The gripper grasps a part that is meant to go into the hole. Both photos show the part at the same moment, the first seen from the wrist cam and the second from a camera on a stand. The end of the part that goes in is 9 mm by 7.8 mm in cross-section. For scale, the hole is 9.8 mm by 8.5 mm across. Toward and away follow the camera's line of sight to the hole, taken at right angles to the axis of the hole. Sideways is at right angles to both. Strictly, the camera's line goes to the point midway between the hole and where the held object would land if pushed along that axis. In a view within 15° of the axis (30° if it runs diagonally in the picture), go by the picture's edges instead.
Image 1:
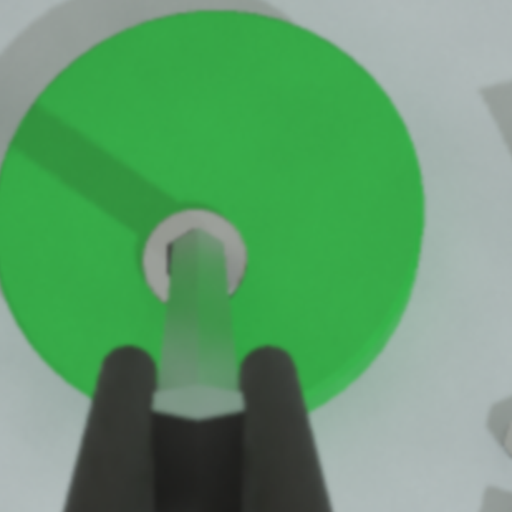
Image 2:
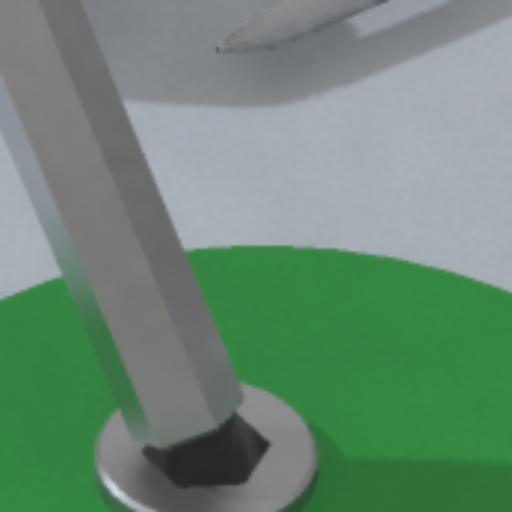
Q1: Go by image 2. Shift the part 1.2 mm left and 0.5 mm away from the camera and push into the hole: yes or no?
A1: No. That move goes the wrong way. Tilt the part's top 22° right and 19° toward the camera, pivoting on its tip. Turn it 2° counterclockwise, as seen from its top. Move the part 1.2 mm right and 0.5 mm away from the camera. Then push it straight in.
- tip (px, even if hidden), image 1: (198, 254)
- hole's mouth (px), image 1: (193, 258)
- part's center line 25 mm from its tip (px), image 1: (198, 294)
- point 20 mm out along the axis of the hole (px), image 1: (171, 221)
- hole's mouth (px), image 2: (206, 448)
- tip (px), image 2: (190, 424)
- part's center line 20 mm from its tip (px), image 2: (90, 186)
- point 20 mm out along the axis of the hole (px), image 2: (211, 238)
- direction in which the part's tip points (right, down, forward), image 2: [0.39, 0.82, 0.41]
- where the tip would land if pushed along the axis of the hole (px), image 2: (190, 452)
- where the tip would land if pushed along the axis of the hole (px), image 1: (201, 259)

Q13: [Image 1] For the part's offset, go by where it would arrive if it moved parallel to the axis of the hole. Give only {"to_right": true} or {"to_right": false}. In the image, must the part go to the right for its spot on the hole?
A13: {"to_right": false}

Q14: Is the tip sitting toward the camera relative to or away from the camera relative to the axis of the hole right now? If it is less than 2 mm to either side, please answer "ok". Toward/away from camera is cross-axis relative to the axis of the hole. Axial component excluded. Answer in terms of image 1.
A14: ok

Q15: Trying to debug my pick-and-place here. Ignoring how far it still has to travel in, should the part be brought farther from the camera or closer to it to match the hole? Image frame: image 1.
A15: Farther
